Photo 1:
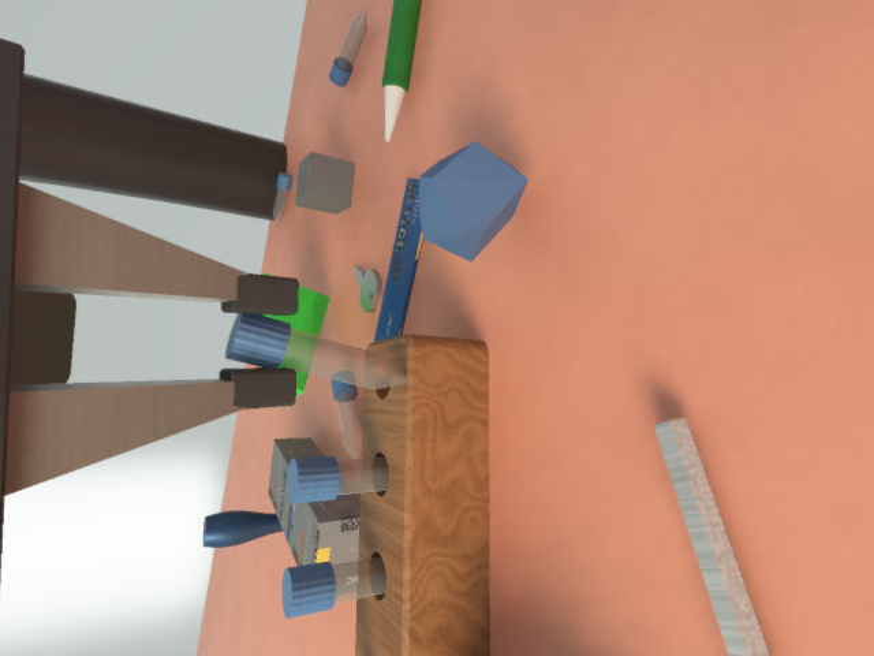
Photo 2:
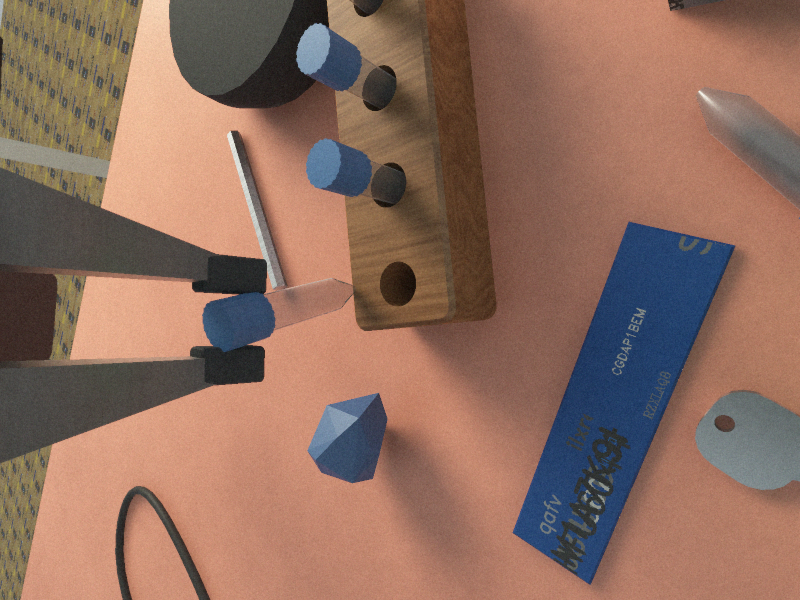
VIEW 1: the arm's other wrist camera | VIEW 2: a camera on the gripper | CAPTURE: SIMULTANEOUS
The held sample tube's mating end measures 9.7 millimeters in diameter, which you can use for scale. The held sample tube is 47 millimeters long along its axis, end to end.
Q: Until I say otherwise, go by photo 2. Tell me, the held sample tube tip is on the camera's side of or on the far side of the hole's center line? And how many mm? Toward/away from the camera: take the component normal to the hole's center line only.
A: 16.8 mm to the far side
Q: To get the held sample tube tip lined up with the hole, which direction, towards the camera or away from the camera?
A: Towards
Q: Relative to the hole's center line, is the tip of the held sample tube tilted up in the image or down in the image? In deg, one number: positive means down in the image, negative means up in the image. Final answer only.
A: -12
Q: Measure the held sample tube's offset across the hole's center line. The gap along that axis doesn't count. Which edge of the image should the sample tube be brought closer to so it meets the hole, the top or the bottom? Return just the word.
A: top
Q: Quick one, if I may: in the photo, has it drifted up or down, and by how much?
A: Down, 1.8 mm
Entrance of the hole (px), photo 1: (382, 378)
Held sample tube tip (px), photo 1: (405, 379)
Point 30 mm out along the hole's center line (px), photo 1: (284, 375)
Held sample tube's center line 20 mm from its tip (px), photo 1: (339, 361)
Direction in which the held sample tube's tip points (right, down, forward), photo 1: [0.83, 0.28, 0.48]
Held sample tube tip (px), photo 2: (352, 288)
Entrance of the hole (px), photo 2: (397, 284)
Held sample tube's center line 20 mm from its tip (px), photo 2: (304, 302)
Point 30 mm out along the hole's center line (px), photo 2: (321, 280)
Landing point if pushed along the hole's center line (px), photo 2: (353, 288)
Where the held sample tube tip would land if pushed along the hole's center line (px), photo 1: (406, 379)
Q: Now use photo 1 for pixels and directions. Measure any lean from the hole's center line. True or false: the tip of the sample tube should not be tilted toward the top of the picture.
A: False
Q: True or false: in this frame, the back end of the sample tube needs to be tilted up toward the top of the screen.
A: False
